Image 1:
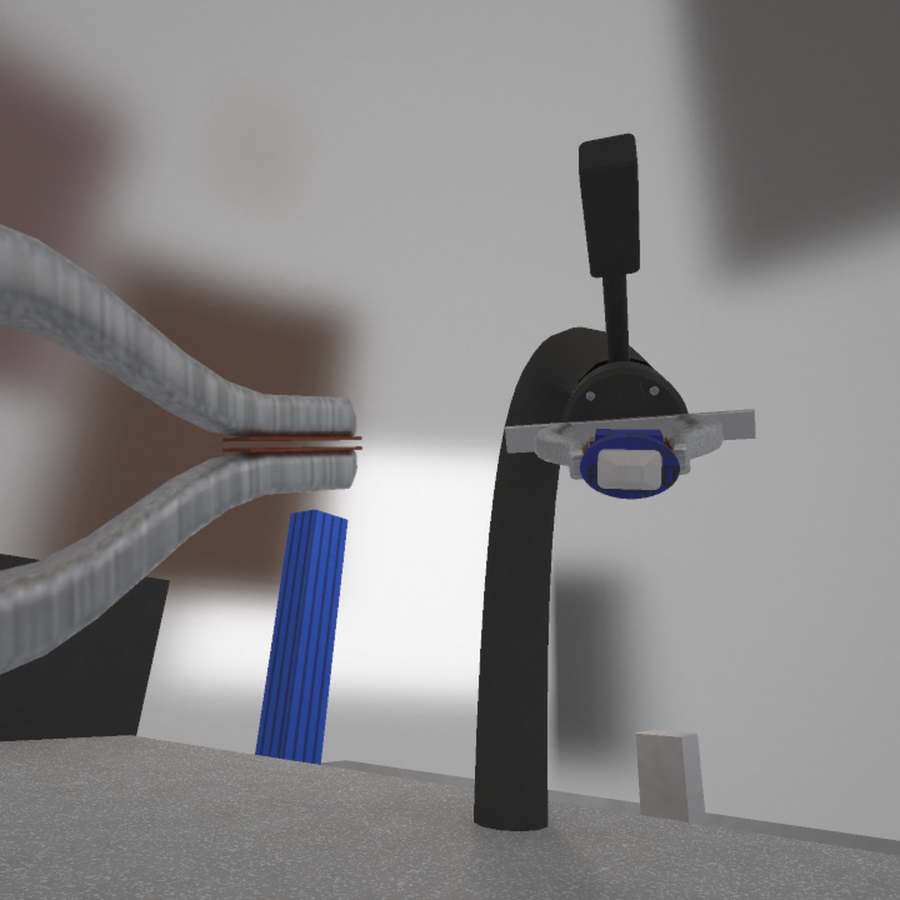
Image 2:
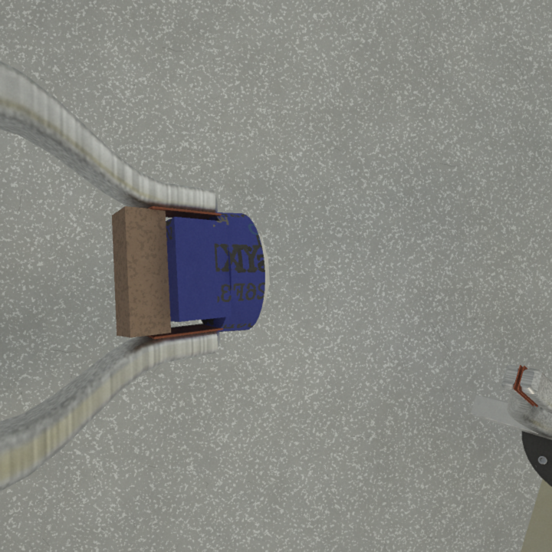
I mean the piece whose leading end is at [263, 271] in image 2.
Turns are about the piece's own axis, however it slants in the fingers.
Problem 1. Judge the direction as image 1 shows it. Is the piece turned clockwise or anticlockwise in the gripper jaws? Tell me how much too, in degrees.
clockwise, 4.5 degrees
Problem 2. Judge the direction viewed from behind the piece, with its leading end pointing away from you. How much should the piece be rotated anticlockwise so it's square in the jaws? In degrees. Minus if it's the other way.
-4.5
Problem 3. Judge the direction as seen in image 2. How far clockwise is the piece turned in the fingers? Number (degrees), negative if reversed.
-4.5
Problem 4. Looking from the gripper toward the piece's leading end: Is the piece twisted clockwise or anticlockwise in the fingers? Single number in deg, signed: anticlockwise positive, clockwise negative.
4.5
